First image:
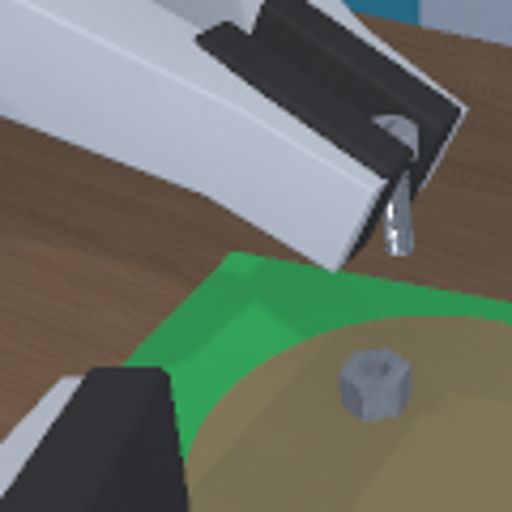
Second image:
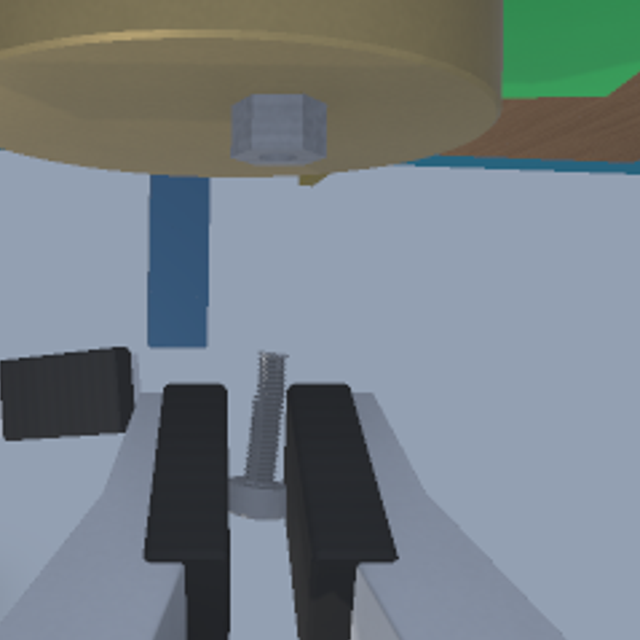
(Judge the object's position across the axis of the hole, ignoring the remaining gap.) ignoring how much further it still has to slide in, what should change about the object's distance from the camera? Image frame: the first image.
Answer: make it farther
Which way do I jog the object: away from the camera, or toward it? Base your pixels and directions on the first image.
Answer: away
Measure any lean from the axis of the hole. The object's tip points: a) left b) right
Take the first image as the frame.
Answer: b
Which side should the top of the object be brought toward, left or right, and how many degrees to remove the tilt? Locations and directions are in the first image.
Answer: Right, 3.8°
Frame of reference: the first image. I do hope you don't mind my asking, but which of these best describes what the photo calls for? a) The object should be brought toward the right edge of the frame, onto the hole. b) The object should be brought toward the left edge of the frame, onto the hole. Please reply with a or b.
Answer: b
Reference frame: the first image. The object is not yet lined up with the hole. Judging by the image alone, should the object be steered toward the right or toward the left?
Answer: Toward the left
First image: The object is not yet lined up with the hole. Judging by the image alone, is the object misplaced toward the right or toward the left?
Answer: Toward the right
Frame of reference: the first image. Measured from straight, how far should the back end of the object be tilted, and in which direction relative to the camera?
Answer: 4.8°, away from the camera
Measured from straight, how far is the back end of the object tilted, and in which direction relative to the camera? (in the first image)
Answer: 4.8°, toward the camera
